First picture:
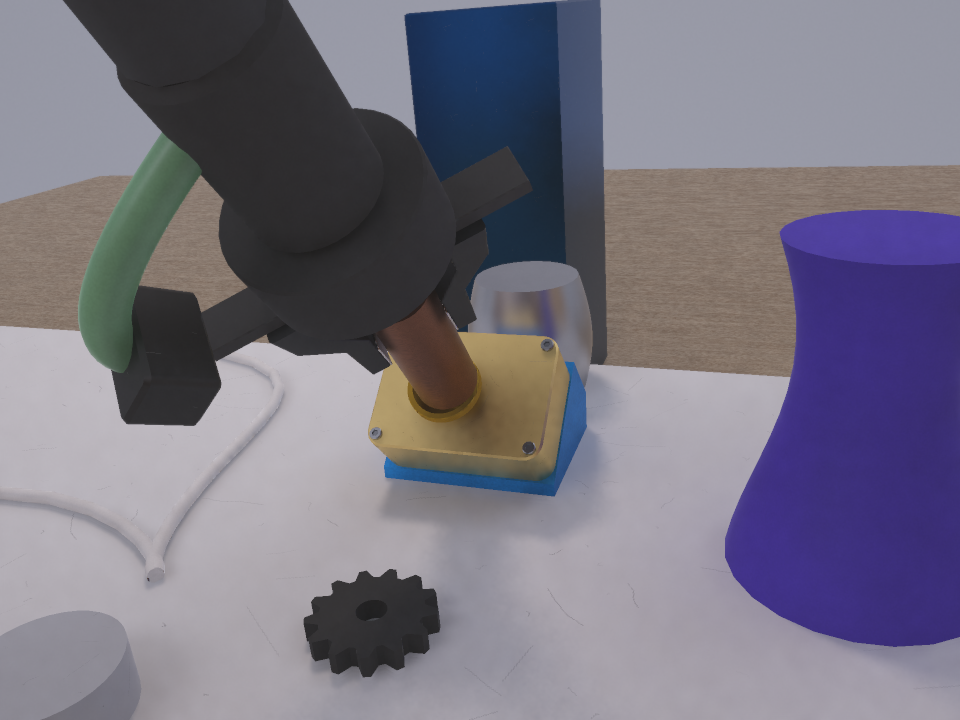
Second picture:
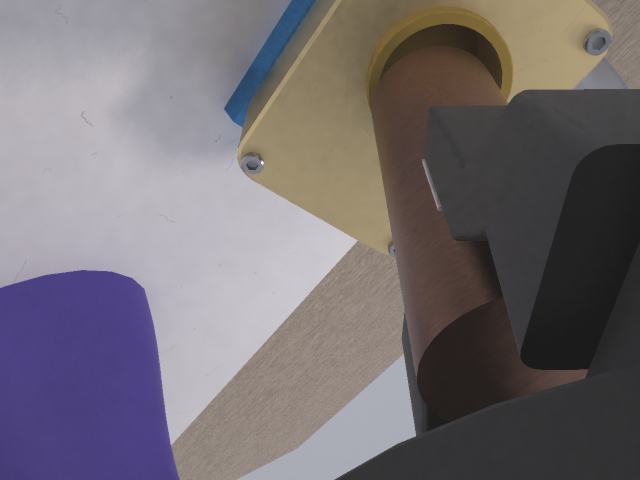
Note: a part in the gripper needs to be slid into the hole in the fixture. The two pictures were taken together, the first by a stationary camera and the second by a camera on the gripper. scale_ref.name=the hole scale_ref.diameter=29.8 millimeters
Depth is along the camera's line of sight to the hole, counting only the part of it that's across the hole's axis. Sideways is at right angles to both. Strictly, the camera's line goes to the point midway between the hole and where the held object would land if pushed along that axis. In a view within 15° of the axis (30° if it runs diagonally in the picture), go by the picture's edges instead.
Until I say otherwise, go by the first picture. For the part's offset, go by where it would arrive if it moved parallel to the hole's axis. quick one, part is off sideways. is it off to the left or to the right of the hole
to the right
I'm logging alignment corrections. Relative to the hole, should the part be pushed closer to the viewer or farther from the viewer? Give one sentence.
It should be pushed farther from the viewer.
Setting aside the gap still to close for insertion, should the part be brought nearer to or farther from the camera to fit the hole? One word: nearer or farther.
farther
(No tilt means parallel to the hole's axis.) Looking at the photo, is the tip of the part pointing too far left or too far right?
It's pointing too far left.
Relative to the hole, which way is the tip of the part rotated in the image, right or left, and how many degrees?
Left, 2.5 degrees
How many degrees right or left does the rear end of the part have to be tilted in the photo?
2.5° left.
